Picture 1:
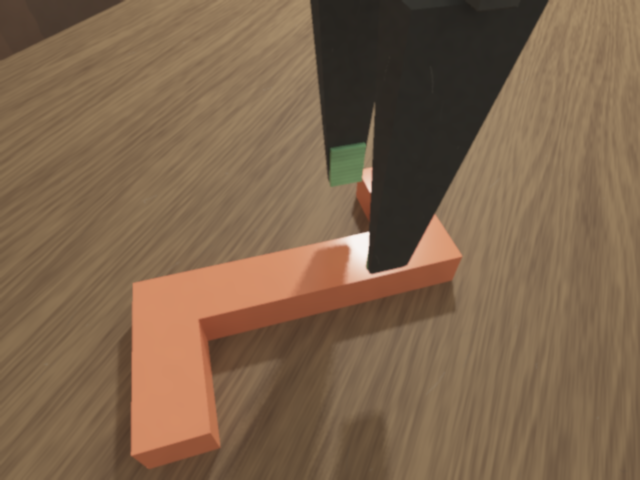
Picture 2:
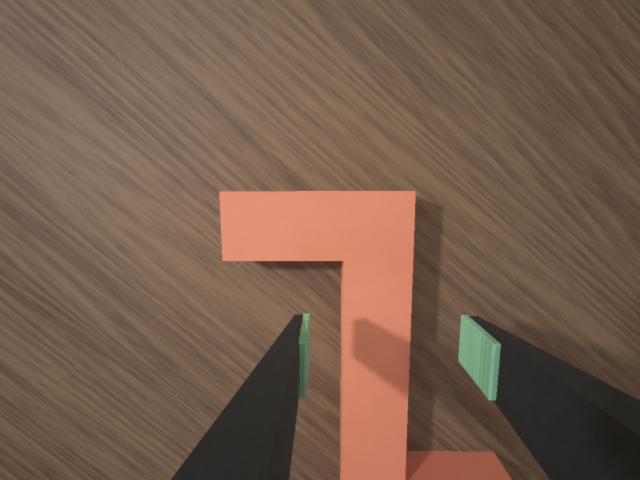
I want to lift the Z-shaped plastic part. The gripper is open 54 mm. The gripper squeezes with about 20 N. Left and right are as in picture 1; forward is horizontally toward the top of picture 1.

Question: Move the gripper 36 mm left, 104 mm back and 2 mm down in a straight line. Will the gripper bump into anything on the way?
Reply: No.
